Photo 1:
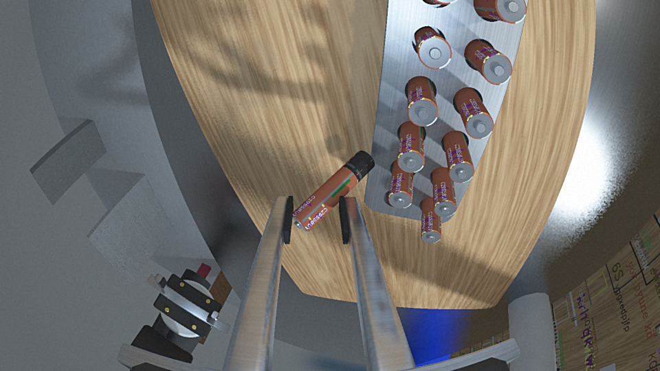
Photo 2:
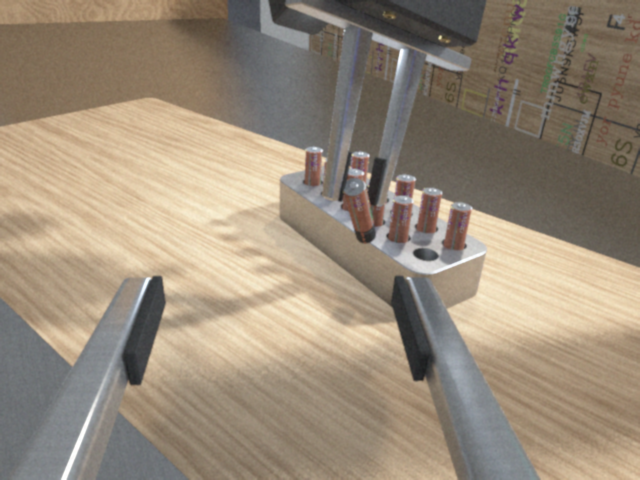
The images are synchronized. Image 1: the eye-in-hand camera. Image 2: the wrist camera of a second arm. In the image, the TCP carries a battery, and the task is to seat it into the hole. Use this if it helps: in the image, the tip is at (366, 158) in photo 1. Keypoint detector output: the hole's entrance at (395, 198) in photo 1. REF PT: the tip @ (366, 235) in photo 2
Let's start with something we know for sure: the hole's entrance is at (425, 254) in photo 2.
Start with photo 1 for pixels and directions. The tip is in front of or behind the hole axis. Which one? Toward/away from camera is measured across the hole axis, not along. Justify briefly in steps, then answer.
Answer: Photo 1: tip at (366, 158), hole at (395, 198)
Photo 2: tip at (366, 235), hole at (425, 254)
Let g be the gap along the axis, d the offset away from photo 1's camera, and s the offset to the right in photo 1
s ≈ -18.1 mm
In photo 1 it looks -17.1 mm out along the axis: 0.7 g + 0.72 d + 0.07 s = -17.1
In photo 2 it looks 4.8 mm out along the axis: 0.87 g - 0.33 d + 0.38 s = 4.8
Solving: g = 3.7 mm, d = -25.6 mm
Answer: in front
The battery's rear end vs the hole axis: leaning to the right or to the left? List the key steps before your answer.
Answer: Tip at (366, 158)
30 mm back along its center line: (322, 201)
If it were straight, that would be at (353, 203)
The difference has a component of 34.7 px to the left
At about 2.43 px/mm, that's 34.7 / 2.43 = 14.3 mm
Its rear end leans asin(14.3 / 30) = 28° that way, so its tip points to the right
Answer: left
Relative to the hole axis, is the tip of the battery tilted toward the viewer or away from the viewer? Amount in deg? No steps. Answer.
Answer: toward, 18 degrees
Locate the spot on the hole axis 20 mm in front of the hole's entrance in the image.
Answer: (391, 226)
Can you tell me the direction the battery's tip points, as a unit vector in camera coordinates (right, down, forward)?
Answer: [0.69, -0.65, 0.33]
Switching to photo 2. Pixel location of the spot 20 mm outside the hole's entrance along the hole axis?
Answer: (431, 219)
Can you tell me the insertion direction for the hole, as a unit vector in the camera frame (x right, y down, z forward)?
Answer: [-0.04, 0.87, 0.50]
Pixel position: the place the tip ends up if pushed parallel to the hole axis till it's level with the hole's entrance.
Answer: (365, 241)
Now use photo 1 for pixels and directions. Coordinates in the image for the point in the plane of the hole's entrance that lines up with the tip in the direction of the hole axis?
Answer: (368, 154)
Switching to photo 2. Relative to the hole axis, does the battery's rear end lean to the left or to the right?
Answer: left
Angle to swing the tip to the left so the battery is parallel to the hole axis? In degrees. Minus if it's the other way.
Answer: 8
